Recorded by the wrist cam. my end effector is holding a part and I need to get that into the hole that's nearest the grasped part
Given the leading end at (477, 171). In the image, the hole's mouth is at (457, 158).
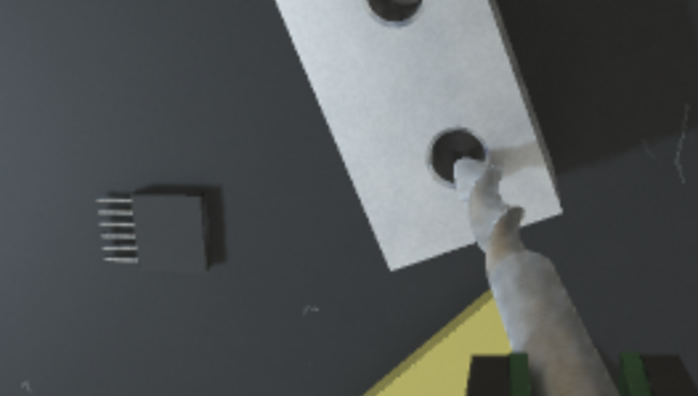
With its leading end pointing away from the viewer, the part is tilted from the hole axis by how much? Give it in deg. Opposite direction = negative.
1

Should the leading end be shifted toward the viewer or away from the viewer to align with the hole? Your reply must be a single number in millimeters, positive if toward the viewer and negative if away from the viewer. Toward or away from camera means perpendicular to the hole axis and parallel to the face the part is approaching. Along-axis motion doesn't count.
1.3

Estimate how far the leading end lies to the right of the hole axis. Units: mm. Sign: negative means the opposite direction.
3.4

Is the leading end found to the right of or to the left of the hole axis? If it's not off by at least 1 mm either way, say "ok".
right

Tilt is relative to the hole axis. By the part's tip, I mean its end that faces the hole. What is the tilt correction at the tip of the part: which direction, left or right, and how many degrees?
Right, 8°

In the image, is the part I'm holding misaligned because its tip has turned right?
No

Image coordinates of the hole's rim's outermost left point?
(430, 156)

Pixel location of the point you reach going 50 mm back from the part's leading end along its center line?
(526, 287)

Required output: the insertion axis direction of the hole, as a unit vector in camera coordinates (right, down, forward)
[0.05, -0.39, 0.92]

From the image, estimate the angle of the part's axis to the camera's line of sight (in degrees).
18 degrees

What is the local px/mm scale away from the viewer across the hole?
5.8

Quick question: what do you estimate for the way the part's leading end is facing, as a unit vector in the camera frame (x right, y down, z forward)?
[-0.08, -0.39, 0.92]

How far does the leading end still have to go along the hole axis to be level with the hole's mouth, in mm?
2.2 mm

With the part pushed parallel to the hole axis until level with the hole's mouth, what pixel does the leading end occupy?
(477, 167)
